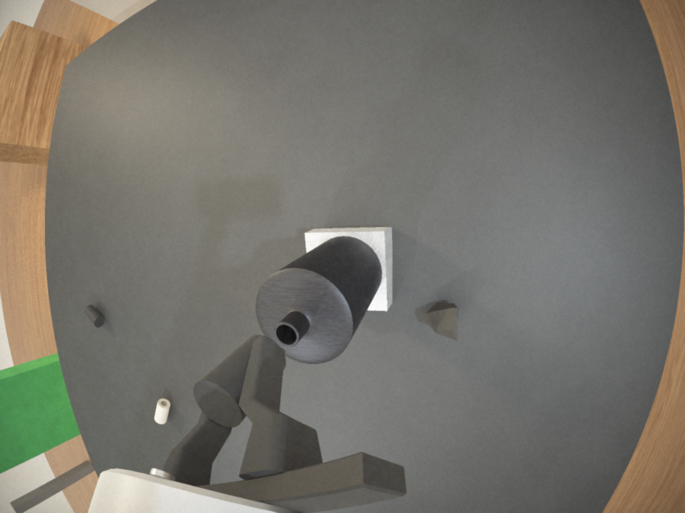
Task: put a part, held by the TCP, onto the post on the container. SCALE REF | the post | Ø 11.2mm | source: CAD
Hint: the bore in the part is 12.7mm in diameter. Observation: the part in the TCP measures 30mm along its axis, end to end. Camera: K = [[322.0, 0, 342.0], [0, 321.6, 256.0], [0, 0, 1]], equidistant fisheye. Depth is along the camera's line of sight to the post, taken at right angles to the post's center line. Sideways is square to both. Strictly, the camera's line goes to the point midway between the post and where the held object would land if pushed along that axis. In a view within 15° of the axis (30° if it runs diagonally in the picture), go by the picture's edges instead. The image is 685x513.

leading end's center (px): [264, 355]
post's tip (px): [286, 334]
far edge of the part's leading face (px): [253, 367]
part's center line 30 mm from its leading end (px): [217, 404]
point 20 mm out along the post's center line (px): [261, 360]
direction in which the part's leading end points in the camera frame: [0.28, -0.25, 0.93]
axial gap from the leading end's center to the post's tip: 16.7 mm
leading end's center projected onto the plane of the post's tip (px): [284, 334]
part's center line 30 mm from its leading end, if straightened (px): [217, 404]

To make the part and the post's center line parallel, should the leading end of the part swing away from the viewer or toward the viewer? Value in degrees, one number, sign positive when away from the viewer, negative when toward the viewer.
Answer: 0.0

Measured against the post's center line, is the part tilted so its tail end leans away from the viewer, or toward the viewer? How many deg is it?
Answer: 0.0 degrees

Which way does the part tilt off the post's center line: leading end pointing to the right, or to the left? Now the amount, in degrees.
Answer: left, 0.1 degrees
